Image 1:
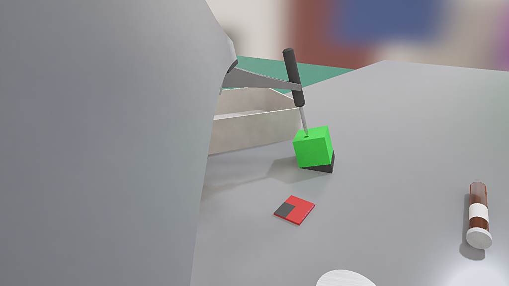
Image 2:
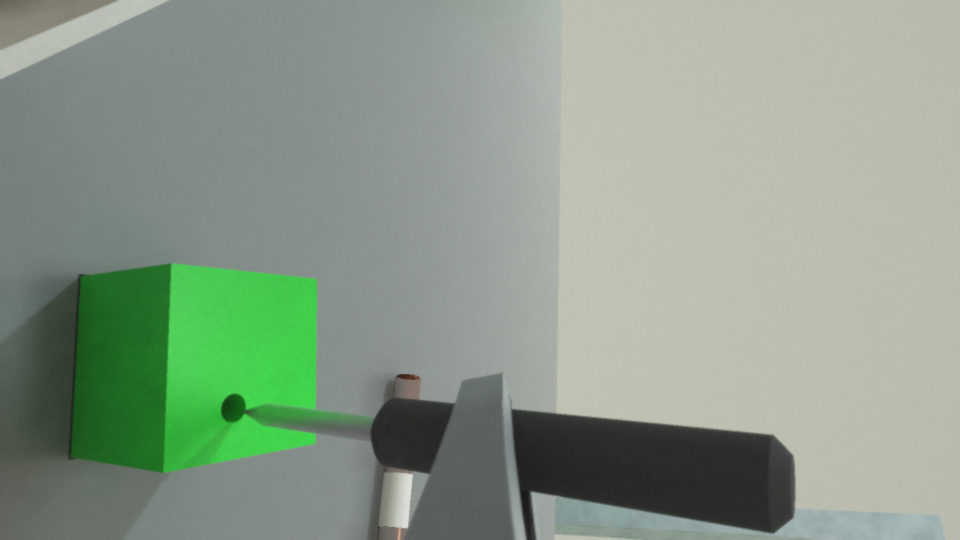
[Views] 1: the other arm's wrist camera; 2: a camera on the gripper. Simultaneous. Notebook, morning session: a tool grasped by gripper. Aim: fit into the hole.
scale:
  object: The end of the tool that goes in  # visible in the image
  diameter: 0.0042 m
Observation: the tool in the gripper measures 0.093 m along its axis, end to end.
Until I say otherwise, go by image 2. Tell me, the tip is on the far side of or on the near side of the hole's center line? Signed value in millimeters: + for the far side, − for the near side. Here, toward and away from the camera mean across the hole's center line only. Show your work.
Image 2: tip at (244, 411), hole at (233, 408)
Image 1: tip at (307, 135), hole at (306, 136)
Let g be the gap along the axis, d the offset away from image 2's camera, and s the offset downward in image 2
s ≈ 0.5 mm
In image 2 it looks 2.0 mm out along the axis: 0.6 g + 0.8 d = 2.0
In image 1 it looks 0.7 mm out along the axis: 0.94 g - 0.13 d - 0.31 s = 0.7
Solving: g = 1.1 mm, d = 1.6 mm
Answer: 1.6
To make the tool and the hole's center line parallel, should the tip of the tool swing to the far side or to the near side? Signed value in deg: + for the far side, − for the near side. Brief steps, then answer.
If it were straight, the tool would be seen about 38° from end-on
It's seen about 40° from end-on
Its rear end leans 40 - 38 = 2° to the far side, so its tip points to the near side
Answer: 2
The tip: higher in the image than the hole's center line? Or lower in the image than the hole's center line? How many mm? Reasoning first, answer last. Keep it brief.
Tip at (244, 411), hole at (233, 408)
Gap along the axis ≈ 1.1 mm
Pushed straight in, it lands at (240, 411)
Its miss has a component of 2.7 px toward the bottom of the picture
Scale that way ≈ 5.39 px/mm
Offset = 2.7 / 5.39 = 0.5 mm
Answer: Lower, 0.5 mm
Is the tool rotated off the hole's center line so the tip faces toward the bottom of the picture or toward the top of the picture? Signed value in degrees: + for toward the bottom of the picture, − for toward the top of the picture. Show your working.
Tip at (244, 411)
50 mm back along its center line: (466, 441)
If it were straight, that would be at (462, 426)
The difference has a component of 14.9 px toward the bottom of the picture
At about 6.92 px/mm, that's 14.9 / 6.92 = 2.2 mm
Its rear end leans asin(2.2 / 50) = 3° that way, so its tip points toward the top of the picture
Answer: -3
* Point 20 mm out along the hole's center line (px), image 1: (302, 119)
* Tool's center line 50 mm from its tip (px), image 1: (297, 91)
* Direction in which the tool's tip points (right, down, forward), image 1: [0.27, 0.89, 0.36]
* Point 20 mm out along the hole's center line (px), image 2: (307, 413)
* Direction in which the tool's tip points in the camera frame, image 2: [-0.85, 0.03, 0.52]
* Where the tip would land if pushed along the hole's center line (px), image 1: (307, 136)
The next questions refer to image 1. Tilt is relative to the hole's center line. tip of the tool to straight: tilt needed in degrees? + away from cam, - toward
-3°
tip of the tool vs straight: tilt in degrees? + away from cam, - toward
+3°
